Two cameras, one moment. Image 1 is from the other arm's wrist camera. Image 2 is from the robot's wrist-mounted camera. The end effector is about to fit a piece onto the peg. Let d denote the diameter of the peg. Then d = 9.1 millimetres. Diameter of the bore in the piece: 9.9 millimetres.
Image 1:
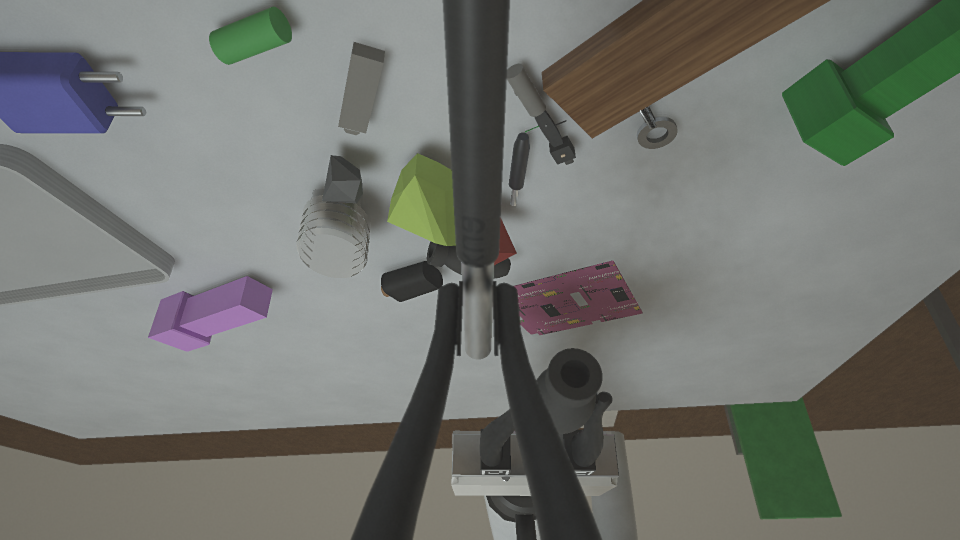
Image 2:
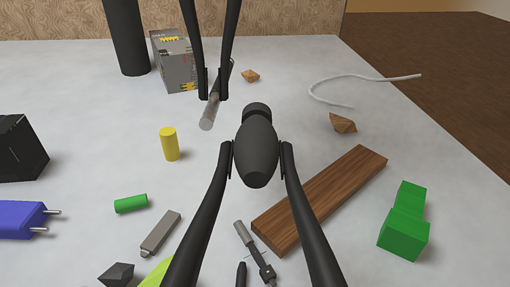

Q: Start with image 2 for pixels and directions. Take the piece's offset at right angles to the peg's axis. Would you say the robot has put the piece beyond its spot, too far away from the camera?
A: No
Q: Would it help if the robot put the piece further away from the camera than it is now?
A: Yes
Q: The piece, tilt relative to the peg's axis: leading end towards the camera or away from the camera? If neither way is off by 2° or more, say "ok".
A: Towards
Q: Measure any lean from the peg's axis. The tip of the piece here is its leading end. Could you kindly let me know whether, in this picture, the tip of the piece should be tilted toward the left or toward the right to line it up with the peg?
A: The tip should be tilted toward the right.
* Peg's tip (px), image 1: (478, 347)
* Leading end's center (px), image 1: (575, 373)
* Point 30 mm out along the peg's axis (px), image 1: (478, 387)
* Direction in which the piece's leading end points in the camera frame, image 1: [0.00, -0.49, -0.87]
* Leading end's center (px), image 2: (256, 114)
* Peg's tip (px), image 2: (205, 124)
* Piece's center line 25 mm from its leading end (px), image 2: (256, 140)
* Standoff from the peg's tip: 2 mm
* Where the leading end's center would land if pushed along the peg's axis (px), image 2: (256, 113)
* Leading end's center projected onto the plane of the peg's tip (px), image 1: (576, 370)
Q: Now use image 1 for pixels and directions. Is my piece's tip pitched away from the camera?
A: No.
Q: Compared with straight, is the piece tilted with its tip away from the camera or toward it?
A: It's tilted with its tip toward the camera.
